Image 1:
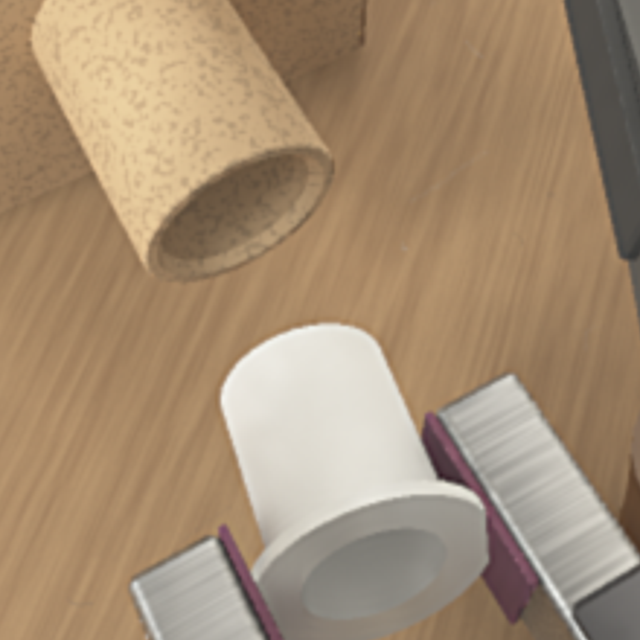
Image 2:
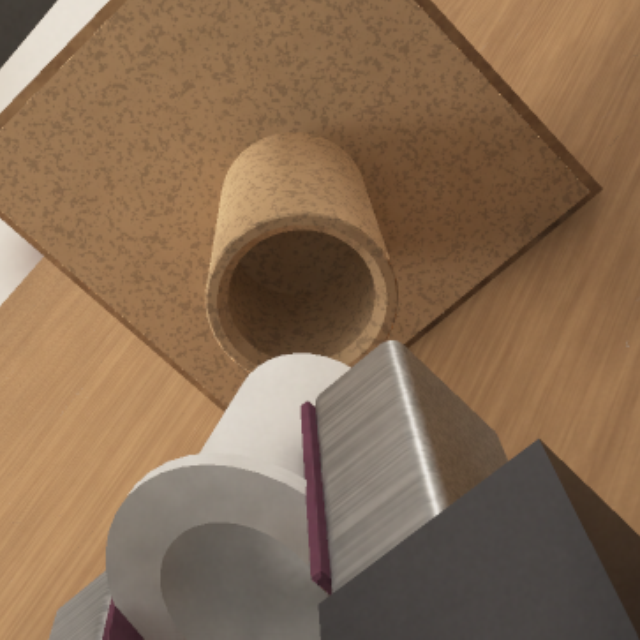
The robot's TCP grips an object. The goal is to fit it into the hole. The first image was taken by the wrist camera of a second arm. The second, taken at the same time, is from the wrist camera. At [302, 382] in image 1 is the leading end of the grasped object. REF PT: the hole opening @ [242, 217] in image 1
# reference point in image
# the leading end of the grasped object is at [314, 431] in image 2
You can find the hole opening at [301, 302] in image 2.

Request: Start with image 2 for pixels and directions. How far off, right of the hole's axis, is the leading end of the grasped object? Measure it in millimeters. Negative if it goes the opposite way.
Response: 0.3

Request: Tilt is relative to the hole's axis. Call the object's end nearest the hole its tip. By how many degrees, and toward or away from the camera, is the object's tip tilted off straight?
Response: 4 degrees, away from the camera.

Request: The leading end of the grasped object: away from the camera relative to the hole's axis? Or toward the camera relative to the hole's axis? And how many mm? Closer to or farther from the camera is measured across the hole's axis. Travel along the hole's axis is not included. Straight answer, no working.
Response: Away, 6.5 mm

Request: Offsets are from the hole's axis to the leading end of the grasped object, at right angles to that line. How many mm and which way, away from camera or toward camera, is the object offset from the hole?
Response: 6.5 mm away from the camera.

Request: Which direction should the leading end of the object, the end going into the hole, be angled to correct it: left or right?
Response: left

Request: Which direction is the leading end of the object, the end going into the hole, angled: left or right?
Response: right
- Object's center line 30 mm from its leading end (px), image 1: [369, 561]
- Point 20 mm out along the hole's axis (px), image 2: [307, 367]
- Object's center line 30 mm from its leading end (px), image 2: [249, 589]
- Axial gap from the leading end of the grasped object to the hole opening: 27.0 mm
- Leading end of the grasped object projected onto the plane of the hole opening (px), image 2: [306, 334]
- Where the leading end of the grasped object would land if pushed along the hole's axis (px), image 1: [222, 242]

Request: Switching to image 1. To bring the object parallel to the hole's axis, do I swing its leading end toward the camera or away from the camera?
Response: Toward

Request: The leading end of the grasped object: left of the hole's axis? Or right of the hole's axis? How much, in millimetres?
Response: Left, 4.9 mm
